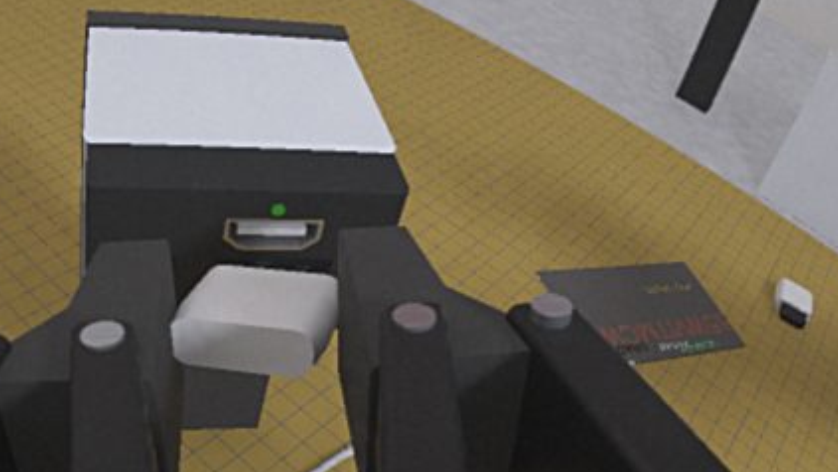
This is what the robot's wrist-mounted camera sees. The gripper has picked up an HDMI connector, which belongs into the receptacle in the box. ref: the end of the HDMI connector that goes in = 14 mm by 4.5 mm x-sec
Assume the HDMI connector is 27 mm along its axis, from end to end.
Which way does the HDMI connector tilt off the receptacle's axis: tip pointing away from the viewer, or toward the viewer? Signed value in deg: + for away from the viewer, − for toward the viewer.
27.2
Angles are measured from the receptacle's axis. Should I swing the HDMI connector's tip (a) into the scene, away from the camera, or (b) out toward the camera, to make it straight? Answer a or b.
b
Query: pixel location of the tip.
[289, 269]
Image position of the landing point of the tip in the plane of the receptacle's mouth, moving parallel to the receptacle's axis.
[280, 233]
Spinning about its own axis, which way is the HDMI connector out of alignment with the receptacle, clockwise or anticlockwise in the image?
It's out anticlockwise.
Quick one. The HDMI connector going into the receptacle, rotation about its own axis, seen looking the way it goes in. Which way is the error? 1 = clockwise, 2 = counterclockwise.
2
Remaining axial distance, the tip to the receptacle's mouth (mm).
9 mm
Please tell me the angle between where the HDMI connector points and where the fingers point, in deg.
19.3
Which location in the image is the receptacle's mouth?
[272, 234]
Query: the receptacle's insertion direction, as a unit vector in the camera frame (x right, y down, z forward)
[-0.17, -0.66, 0.73]
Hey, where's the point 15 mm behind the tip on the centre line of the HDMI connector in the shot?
[264, 308]
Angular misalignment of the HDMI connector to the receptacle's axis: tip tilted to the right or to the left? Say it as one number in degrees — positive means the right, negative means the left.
17.9
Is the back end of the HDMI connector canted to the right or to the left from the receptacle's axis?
left
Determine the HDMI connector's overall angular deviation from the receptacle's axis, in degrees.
32.2
